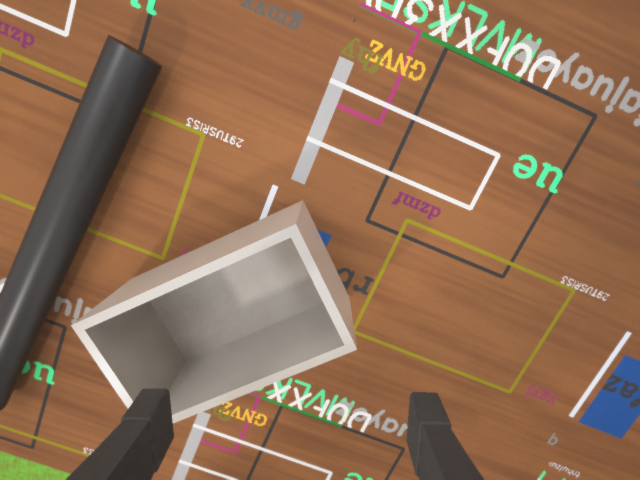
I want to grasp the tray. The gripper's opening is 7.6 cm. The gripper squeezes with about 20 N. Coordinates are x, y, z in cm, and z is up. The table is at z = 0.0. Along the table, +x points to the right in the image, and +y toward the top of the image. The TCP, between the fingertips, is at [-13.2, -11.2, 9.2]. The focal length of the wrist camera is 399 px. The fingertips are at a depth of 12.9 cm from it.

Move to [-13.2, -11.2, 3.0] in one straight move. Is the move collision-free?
Yes
